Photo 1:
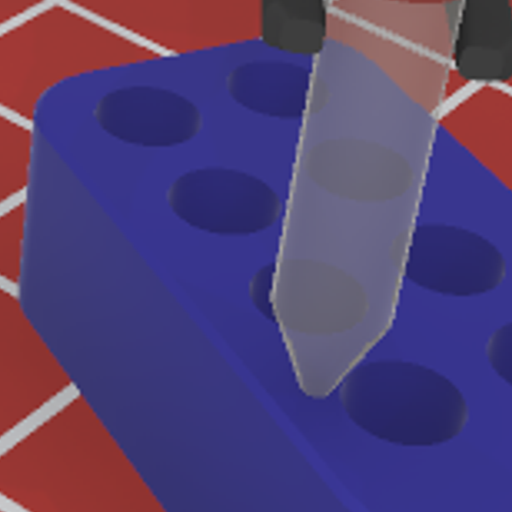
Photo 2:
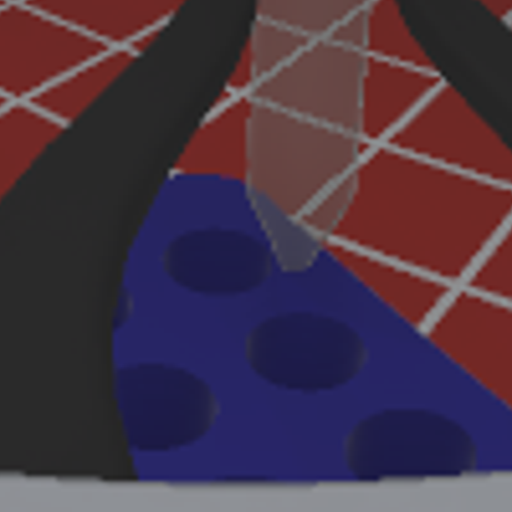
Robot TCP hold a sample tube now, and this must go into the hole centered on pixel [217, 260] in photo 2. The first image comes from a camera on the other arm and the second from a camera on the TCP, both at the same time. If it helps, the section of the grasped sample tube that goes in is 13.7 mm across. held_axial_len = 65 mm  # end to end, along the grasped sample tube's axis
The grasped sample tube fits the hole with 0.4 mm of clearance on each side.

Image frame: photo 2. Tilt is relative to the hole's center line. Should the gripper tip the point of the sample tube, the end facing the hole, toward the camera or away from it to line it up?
Away from it
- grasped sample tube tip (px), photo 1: (315, 386)
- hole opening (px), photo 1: (404, 402)
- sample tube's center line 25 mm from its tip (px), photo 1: (350, 214)
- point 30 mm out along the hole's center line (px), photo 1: (448, 186)
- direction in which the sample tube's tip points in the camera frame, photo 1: [-0.11, 0.84, 0.53]
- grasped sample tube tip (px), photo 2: (294, 265)
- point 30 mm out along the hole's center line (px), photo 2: (227, 70)
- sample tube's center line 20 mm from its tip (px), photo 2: (303, 139)
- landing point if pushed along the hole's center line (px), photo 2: (294, 266)
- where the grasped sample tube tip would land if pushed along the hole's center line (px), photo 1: (315, 388)
